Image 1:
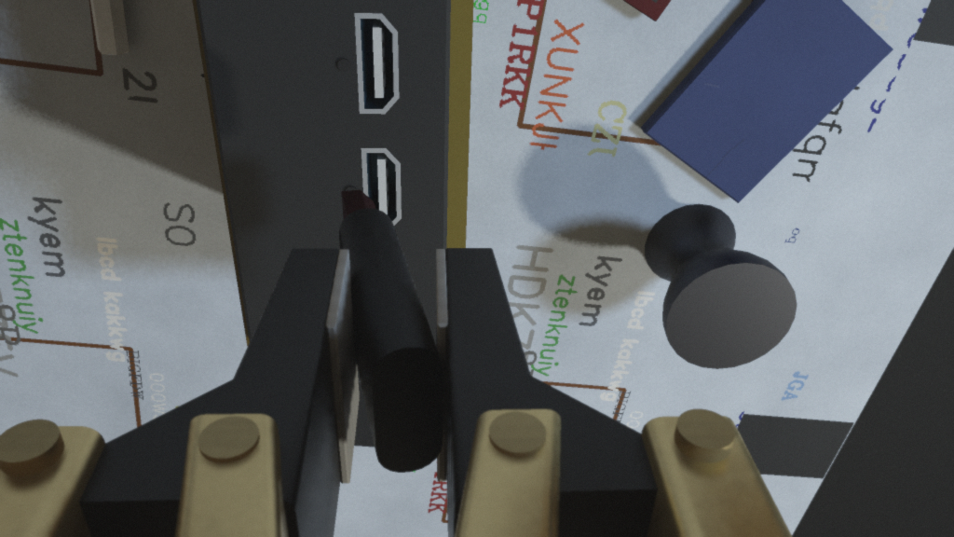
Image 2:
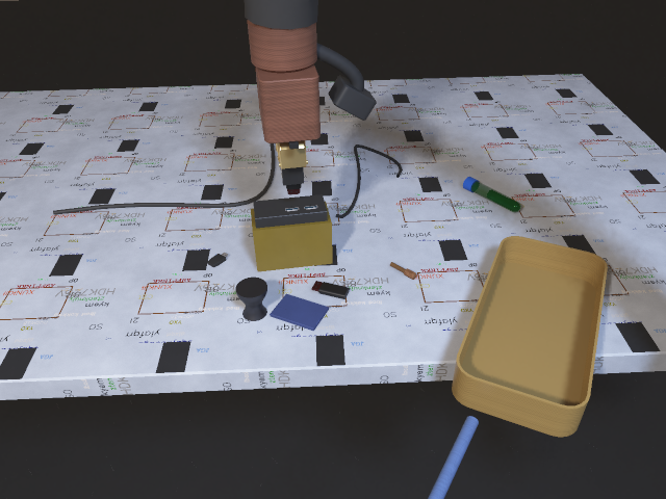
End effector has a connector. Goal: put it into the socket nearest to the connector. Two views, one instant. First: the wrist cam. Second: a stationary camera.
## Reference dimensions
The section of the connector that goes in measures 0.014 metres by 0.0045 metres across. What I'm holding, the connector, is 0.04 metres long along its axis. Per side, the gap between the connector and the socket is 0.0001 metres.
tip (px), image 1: [359, 232]
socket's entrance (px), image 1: [382, 191]
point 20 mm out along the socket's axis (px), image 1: [375, 251]
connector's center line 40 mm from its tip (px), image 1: [408, 411]
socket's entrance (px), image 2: [292, 209]
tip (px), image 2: [293, 193]
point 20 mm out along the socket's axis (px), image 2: [291, 194]
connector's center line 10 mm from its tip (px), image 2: [293, 186]
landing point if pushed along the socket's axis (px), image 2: [294, 208]
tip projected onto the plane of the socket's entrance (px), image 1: [368, 172]

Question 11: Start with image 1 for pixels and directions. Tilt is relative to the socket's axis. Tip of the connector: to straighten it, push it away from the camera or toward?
Toward

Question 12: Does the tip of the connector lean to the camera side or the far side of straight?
It leans to the far side, by 3°.

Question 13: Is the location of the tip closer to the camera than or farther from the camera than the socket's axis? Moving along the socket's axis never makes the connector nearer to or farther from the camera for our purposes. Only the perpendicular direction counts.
closer

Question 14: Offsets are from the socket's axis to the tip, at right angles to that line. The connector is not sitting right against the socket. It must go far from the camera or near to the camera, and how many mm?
Far from the camera, by 3 mm.

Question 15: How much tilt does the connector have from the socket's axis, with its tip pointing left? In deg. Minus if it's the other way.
11

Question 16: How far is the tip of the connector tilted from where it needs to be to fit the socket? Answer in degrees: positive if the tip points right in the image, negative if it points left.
-11°
